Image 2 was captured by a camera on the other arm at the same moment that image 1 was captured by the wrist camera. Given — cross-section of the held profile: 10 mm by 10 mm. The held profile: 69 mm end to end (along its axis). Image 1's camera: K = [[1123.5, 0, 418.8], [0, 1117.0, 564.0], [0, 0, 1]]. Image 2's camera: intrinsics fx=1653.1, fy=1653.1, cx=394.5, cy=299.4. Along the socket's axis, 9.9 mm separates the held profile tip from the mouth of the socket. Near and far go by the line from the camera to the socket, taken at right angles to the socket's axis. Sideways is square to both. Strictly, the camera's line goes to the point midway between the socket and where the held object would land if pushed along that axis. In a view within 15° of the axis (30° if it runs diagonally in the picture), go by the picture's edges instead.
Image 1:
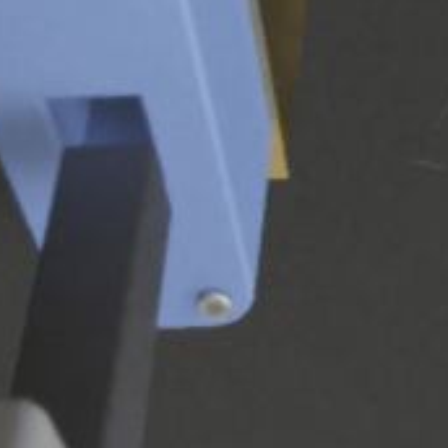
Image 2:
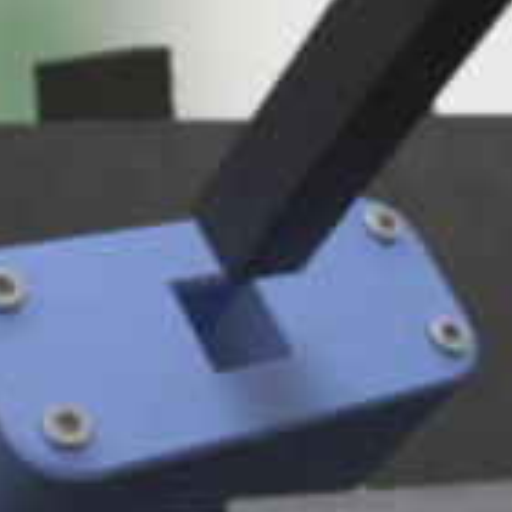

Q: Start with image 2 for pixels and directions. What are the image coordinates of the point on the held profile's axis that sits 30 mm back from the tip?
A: (390, 42)
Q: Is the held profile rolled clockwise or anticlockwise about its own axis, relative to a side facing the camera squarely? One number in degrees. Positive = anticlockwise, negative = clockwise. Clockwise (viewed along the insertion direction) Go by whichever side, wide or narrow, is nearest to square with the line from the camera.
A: -34.6
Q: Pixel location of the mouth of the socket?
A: (237, 319)
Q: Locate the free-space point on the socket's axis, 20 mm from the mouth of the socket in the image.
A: (322, 209)
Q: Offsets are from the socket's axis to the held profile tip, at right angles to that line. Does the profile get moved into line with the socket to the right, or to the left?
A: right
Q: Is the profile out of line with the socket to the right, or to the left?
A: left
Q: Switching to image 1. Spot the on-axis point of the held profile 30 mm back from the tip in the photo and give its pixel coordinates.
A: (82, 391)
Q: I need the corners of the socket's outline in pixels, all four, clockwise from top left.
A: (43, 103), (136, 100), (158, 177), (72, 180)
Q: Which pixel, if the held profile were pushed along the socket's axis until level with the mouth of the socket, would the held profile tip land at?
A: (131, 125)
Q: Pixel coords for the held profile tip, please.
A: (119, 181)
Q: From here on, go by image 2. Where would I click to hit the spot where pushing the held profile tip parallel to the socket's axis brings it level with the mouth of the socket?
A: (206, 292)
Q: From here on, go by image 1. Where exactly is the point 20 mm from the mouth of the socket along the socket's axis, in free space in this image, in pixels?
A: (74, 259)
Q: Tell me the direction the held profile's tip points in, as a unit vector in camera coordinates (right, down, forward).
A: [-0.02, -0.86, 0.51]
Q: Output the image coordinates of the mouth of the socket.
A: (102, 141)
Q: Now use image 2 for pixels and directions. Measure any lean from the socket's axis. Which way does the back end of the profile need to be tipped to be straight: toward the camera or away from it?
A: The back end needs to be tipped toward the camera.
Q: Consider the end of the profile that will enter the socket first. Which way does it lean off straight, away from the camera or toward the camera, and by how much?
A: Toward the camera, 2.2°
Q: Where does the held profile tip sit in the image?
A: (246, 239)
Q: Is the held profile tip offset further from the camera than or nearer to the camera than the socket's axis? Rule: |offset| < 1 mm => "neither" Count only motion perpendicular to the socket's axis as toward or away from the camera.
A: neither
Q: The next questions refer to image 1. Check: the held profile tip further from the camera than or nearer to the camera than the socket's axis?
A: nearer
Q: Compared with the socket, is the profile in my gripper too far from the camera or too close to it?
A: It's too close to the camera.
